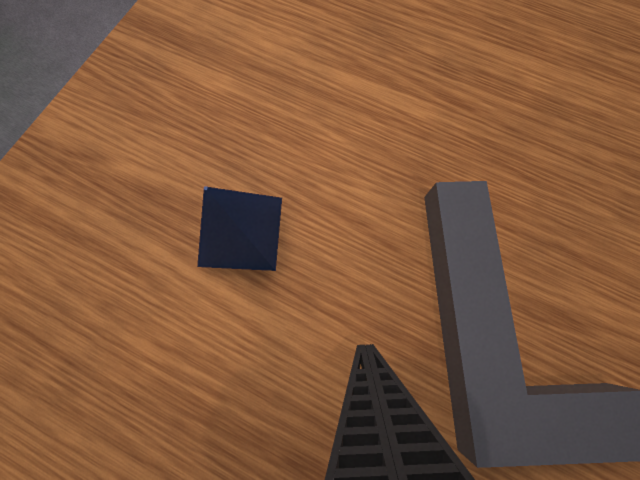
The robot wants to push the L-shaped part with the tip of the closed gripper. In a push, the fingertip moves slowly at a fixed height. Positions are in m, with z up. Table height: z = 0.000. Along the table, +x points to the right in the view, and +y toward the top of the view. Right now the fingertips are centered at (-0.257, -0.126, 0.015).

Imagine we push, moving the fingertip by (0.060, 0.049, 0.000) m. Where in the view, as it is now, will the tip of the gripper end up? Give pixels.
(475, 251)

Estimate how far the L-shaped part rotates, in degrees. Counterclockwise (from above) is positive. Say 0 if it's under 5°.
-18
